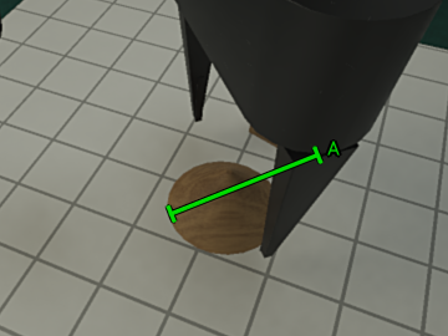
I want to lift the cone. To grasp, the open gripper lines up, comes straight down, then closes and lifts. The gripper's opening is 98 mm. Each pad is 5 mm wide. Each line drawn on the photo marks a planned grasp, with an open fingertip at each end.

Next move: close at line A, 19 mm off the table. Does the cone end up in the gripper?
No
